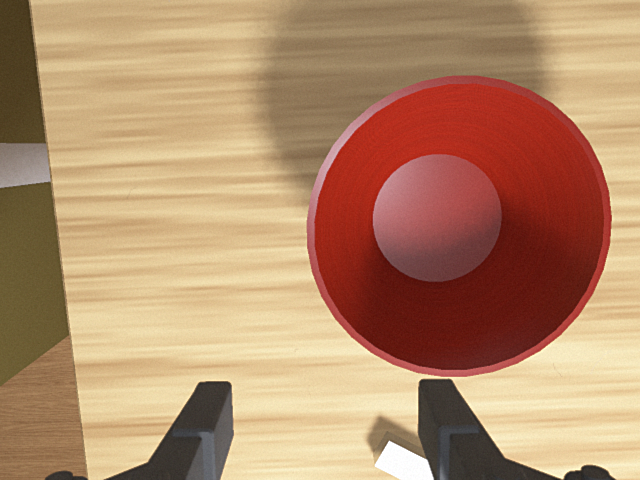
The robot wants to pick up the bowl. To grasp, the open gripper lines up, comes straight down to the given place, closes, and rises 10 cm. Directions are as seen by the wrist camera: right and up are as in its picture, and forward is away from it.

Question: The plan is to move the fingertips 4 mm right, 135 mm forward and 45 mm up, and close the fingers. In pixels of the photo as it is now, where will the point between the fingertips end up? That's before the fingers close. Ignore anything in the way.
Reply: (331, 232)

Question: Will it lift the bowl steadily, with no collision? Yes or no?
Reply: No
